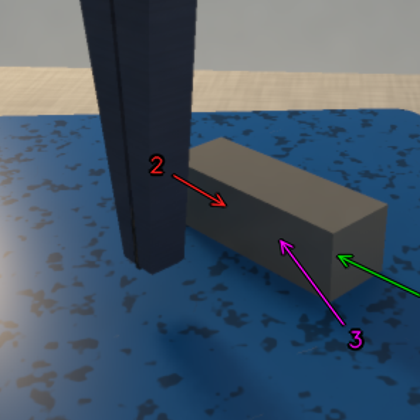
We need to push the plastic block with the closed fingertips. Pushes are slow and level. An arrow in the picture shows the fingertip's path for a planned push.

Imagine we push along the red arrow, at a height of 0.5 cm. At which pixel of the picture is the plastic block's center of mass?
[269, 210]

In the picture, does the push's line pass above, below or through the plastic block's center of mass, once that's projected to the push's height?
Through it

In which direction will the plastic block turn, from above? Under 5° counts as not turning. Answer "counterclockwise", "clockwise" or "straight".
straight
